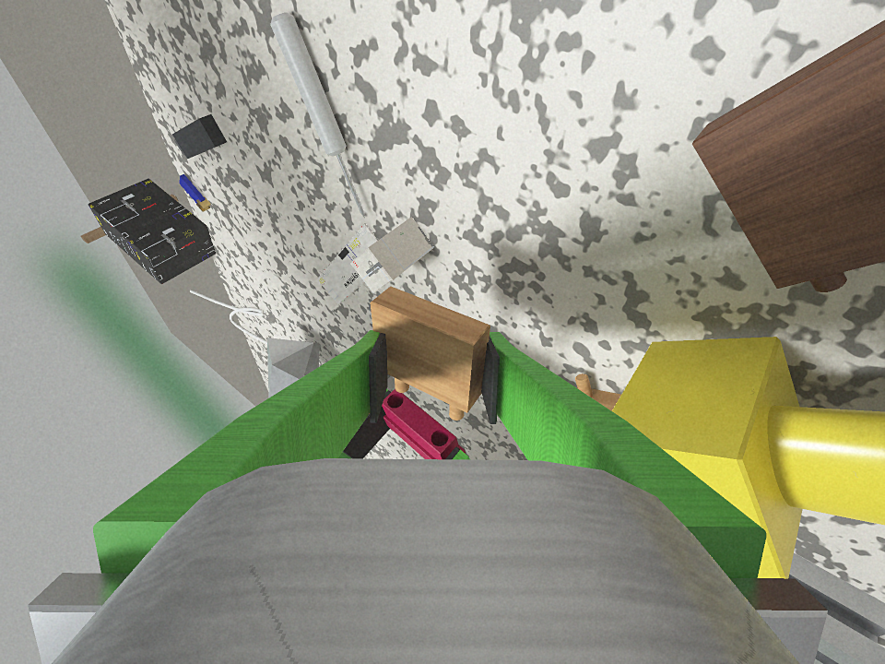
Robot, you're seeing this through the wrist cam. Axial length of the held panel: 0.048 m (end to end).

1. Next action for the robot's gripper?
Swing the held panel's back end 12 degrees left and 8 degrees closer to the camera, pivoting on its leading end. Twist it 12 degrees clockwise, as seen from its back end. Move the held panel 7.2 mm left and 2.7 mm closer to the camera. Then slide it straight in.
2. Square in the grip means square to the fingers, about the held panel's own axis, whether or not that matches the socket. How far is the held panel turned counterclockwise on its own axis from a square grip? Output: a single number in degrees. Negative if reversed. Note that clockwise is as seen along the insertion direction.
-32
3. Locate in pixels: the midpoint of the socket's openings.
(416,418)
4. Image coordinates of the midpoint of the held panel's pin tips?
(428,401)
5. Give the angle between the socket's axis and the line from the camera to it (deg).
29
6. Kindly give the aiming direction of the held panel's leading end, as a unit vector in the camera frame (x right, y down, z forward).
[-0.02, 0.76, 0.65]
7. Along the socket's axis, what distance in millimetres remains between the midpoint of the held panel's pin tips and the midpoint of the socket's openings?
5.2 mm
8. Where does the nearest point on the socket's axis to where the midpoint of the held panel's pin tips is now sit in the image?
(414,413)
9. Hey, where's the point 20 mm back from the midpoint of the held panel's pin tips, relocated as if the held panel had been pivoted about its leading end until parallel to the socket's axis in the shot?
(420,376)
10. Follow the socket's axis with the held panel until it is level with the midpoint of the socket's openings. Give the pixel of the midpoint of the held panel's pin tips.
(430,407)
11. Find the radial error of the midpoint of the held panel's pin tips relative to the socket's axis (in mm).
7.7
